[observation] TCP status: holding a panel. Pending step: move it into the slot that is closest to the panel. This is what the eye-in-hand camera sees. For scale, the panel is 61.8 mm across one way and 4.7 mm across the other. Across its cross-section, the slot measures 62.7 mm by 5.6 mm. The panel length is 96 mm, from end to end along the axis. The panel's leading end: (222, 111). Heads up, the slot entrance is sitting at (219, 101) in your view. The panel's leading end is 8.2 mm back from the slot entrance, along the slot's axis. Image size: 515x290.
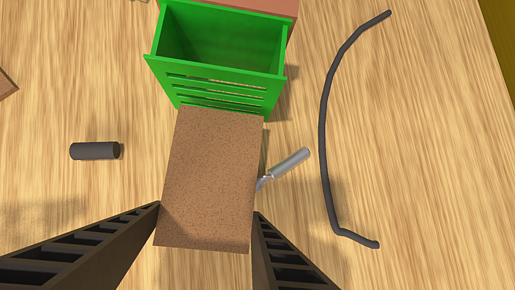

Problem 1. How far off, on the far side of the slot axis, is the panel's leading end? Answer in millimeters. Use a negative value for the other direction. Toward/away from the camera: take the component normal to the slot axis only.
-2.0

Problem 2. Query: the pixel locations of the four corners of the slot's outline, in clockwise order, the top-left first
(176, 93), (261, 105), (260, 108), (178, 96)

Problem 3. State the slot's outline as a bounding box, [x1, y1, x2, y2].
[176, 93, 261, 108]

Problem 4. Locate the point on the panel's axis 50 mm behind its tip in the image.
(212, 178)

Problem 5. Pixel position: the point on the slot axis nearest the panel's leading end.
(218, 111)

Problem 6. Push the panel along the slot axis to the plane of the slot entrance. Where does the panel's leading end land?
(224, 100)

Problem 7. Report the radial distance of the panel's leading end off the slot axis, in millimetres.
3.6 mm

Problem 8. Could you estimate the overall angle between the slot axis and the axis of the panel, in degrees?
0°
